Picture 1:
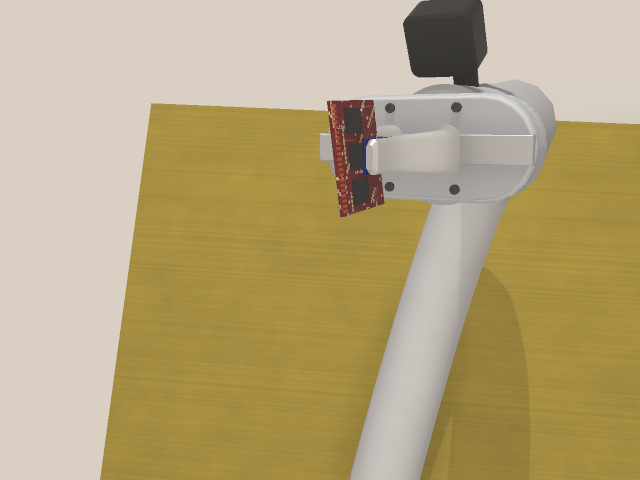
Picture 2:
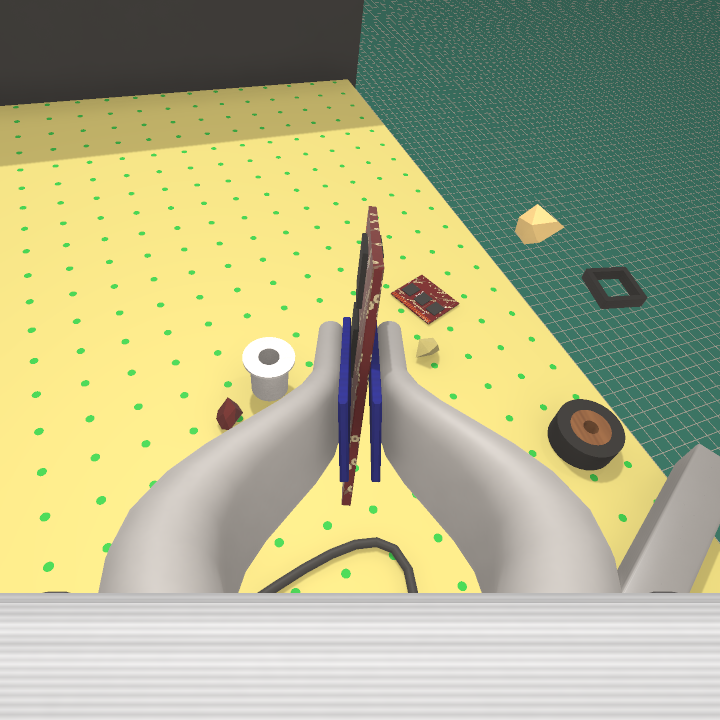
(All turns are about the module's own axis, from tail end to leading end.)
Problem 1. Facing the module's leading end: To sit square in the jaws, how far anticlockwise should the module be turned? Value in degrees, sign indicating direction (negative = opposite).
-7
